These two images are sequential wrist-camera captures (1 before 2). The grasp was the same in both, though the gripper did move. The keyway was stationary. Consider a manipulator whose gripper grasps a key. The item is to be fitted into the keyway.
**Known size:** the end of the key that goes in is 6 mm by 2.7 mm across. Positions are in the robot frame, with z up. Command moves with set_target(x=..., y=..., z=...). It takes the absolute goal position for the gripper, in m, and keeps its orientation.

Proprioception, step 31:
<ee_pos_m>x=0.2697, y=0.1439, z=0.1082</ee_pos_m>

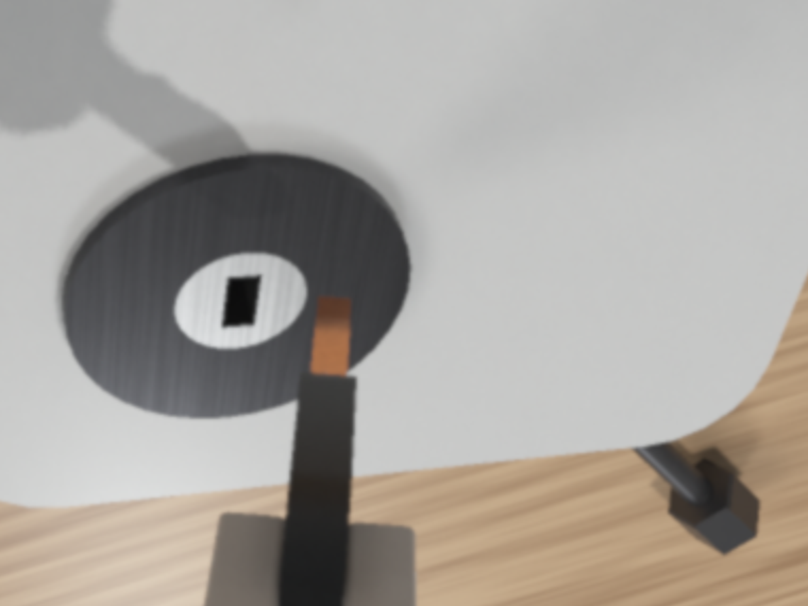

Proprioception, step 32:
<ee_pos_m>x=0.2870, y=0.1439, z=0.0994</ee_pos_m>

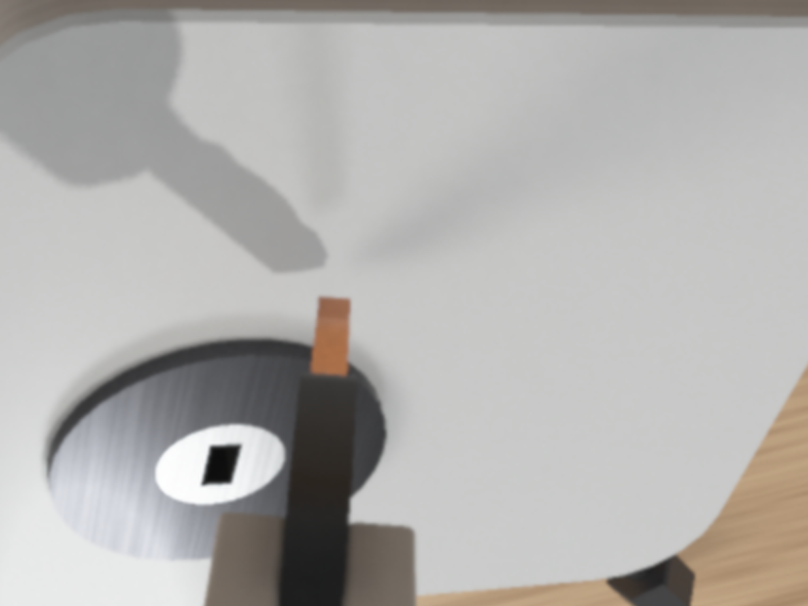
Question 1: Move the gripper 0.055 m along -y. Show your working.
Now at x=0.2870, y=0.1439, z=0.0994
Move by x=0.0000, y=-0.0550, z=0.0000
x: 0.2870 + 0.0000 = 0.2870
y: 0.1439 - 0.0550 = 0.0889
z: 0.0994 + 0.0000 = 0.0994
Final answer: set_target(x=0.2870, y=0.0889, z=0.0994)
